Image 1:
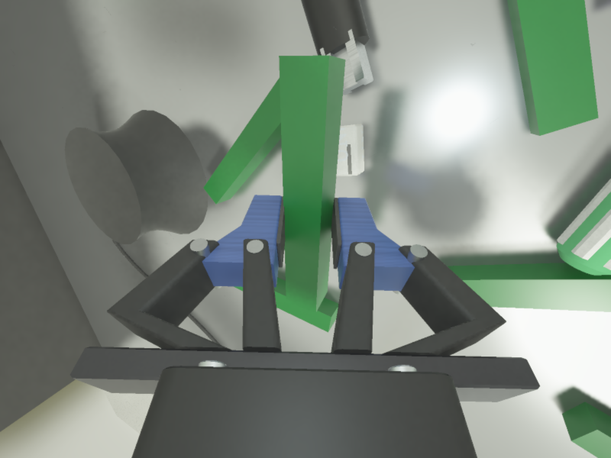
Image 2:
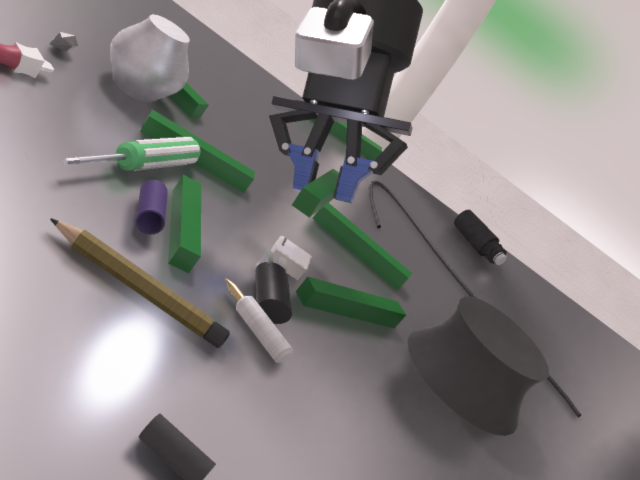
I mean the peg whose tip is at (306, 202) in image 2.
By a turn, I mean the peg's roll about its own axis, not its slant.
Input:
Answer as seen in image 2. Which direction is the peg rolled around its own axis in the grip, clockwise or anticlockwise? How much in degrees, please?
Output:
23.2° clockwise

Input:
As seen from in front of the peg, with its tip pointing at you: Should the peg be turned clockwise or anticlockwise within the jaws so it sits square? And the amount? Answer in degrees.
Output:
23.2° anticlockwise

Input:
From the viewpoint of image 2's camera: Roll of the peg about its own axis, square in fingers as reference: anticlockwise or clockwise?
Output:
clockwise

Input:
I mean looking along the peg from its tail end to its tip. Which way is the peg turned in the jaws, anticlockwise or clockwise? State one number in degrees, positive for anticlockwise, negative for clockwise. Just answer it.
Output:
+23.2
